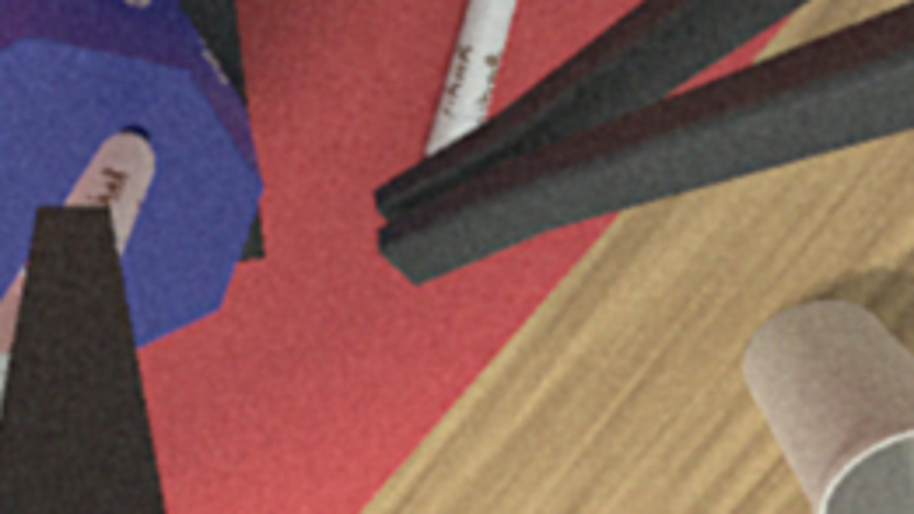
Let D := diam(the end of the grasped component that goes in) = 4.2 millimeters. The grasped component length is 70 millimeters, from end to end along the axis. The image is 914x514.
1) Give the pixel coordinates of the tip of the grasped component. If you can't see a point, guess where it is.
(133, 146)
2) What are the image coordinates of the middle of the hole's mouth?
(133, 138)
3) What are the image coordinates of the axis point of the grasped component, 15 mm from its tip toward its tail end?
(113, 185)
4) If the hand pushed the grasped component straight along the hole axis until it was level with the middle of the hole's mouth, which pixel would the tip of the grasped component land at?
(132, 129)
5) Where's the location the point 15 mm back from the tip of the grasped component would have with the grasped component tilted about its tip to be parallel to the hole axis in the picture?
(139, 208)
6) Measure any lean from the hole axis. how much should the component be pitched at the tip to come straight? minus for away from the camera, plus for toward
+13°
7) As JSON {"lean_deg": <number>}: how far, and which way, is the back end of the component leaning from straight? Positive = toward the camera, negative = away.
{"lean_deg": 13}
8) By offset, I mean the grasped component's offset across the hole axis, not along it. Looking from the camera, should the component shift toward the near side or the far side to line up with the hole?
Far side
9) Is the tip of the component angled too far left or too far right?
Too far right
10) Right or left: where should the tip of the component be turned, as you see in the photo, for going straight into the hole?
left
